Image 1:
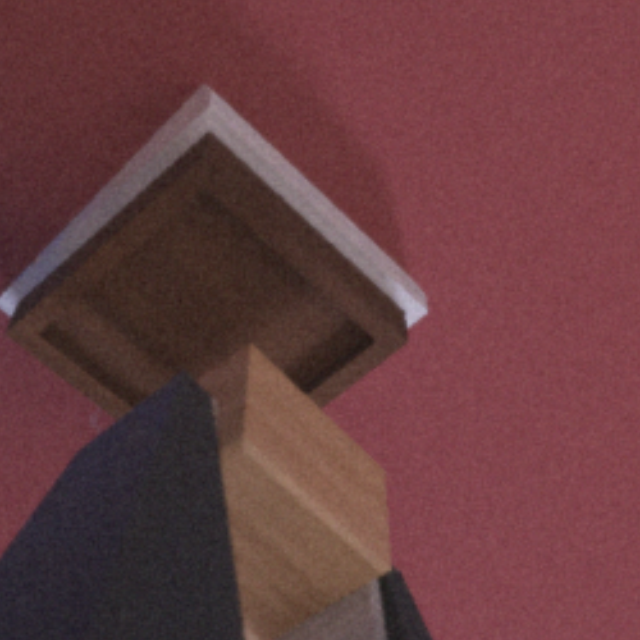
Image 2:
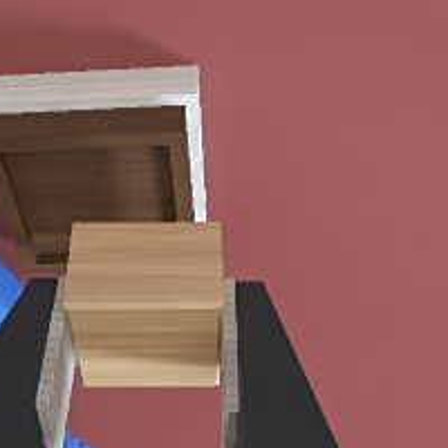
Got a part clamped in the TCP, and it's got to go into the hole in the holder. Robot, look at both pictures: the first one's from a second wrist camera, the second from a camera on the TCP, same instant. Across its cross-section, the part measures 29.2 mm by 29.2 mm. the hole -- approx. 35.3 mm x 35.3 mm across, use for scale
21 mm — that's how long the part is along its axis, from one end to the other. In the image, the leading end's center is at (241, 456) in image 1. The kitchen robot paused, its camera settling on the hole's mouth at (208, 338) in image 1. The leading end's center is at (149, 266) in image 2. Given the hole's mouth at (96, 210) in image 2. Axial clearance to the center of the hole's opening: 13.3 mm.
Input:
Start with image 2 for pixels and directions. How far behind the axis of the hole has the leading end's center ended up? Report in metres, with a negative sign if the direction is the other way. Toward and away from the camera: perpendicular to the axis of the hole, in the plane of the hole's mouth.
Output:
0.002
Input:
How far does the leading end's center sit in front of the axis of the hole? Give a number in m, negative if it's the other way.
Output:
-0.002
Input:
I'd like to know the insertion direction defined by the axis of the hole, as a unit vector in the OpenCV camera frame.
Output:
[0.02, -0.76, 0.65]
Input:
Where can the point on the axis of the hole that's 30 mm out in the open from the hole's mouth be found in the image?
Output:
(82, 319)
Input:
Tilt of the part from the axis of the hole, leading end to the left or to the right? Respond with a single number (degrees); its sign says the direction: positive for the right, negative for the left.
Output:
-1
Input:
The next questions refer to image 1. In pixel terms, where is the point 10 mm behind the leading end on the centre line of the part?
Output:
(237, 504)
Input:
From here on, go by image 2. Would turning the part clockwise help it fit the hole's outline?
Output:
No.
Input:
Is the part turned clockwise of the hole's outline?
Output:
Yes.
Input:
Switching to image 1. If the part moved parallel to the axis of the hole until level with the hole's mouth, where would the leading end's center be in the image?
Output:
(246, 401)
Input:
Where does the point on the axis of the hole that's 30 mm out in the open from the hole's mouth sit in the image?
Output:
(190, 468)
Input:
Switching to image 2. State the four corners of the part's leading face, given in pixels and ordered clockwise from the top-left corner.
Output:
(78, 223), (215, 222), (212, 303), (91, 304)
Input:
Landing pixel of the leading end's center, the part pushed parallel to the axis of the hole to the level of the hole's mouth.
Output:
(152, 221)
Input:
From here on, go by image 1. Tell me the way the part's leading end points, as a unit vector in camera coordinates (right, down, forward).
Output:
[-0.03, -0.52, 0.85]
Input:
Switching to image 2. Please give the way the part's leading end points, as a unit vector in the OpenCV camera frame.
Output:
[0.00, -0.78, 0.63]
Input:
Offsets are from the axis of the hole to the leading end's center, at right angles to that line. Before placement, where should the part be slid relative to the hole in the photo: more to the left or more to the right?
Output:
It should be slid more to the left.
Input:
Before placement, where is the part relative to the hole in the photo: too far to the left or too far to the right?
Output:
It's too far to the right.
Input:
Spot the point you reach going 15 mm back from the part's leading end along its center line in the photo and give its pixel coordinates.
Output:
(147, 323)
